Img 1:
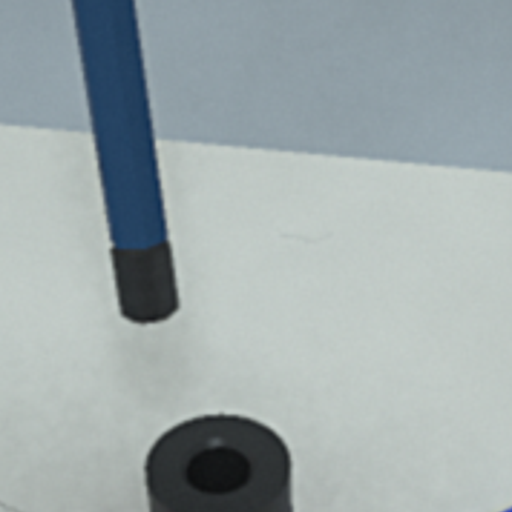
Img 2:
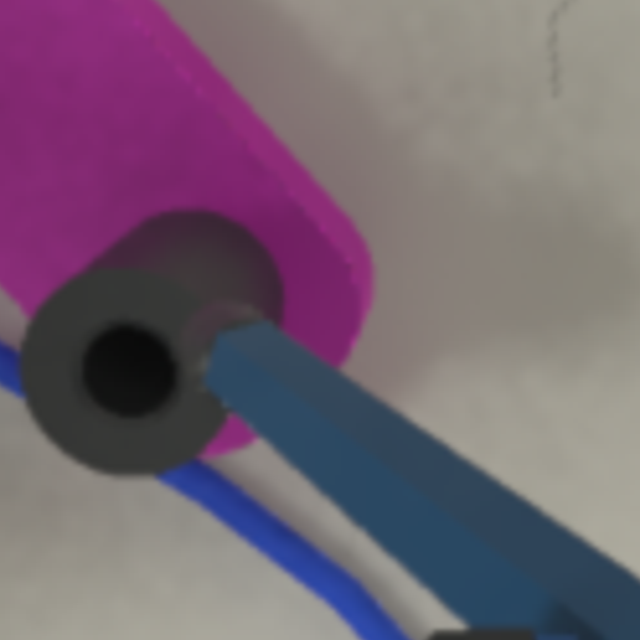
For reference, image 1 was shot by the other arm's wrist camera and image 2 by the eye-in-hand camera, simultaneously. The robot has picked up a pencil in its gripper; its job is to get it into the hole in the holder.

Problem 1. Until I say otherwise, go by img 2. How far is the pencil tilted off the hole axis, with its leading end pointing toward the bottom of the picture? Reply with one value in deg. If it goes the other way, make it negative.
1.7
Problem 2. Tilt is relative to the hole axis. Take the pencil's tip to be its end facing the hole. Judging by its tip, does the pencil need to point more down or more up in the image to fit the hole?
up
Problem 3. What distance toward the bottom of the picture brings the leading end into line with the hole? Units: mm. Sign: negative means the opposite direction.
7.0
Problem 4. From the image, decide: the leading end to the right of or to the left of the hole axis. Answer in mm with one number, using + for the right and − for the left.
12.9
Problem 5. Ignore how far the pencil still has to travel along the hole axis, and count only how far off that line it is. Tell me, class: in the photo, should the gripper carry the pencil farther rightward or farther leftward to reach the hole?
It should carry it farther leftward.
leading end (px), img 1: (151, 315)
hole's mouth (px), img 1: (218, 465)
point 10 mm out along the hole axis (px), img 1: (214, 418)
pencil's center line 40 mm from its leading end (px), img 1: (107, 30)
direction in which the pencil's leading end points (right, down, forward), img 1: [0.07, 0.90, 0.44]
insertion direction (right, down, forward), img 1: [-0.03, 0.69, 0.73]
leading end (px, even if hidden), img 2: (223, 346)
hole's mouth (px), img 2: (127, 374)
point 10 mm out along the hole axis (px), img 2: (105, 398)
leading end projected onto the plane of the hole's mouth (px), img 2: (254, 304)
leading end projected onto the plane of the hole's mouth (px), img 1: (161, 409)
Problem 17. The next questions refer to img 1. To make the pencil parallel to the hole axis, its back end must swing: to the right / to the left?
right
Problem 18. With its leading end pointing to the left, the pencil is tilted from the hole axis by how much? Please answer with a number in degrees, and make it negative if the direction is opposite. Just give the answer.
-2.5
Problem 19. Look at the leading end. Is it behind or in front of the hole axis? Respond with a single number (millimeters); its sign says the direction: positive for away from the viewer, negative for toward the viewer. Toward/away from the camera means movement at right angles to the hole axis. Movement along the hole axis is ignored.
12.7
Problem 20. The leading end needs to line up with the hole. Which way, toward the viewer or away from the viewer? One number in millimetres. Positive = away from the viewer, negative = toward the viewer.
-12.7
